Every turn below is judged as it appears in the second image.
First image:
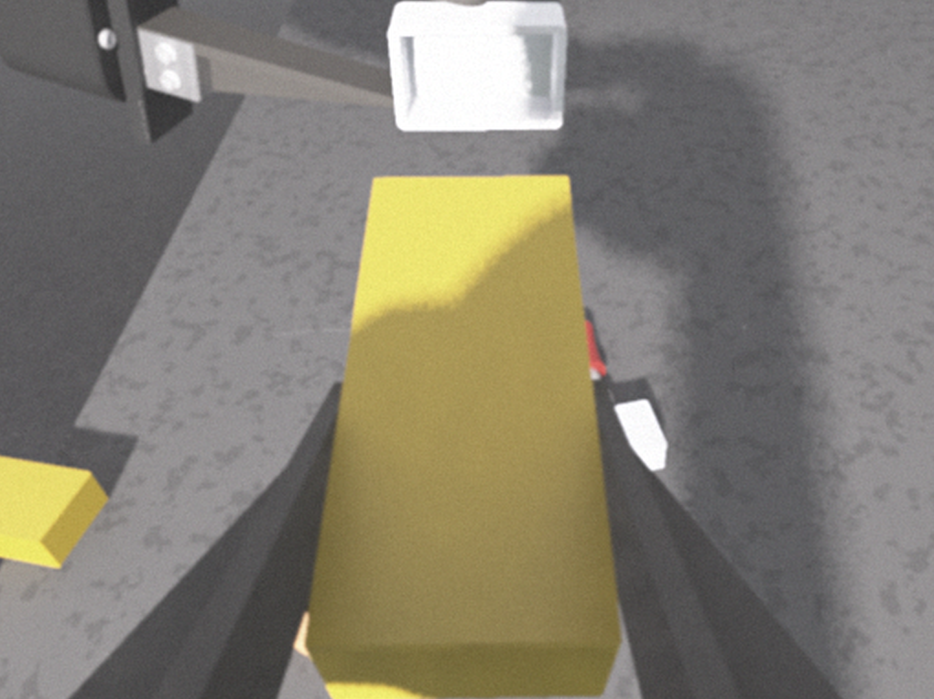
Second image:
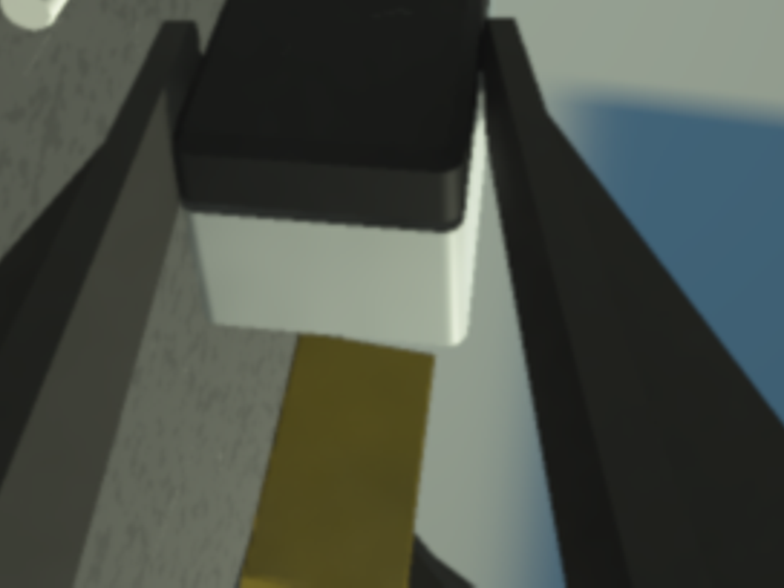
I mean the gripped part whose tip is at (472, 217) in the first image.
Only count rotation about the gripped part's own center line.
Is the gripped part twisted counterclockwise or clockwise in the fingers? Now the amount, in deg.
0°
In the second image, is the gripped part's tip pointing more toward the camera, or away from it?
Toward
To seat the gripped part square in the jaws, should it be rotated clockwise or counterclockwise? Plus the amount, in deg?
0°
